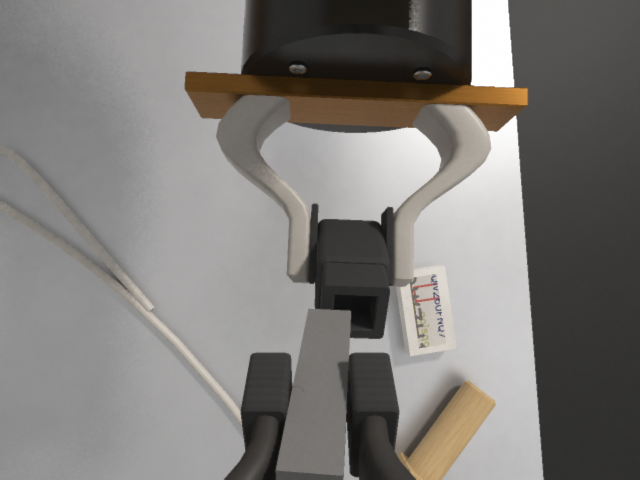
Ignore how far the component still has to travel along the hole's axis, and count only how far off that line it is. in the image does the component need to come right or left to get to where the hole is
right
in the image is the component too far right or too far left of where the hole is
too far left
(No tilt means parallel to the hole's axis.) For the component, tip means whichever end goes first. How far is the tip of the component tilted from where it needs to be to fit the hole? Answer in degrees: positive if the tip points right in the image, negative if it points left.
+4°
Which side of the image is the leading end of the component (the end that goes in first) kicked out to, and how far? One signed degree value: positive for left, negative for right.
-4°
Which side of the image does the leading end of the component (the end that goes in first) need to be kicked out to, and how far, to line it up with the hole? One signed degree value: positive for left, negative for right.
4°
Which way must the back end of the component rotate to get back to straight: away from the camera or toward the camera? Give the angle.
Away from the camera, 7°
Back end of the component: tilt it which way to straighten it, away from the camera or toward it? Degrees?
Away from the camera, 7°
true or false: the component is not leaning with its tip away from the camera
false
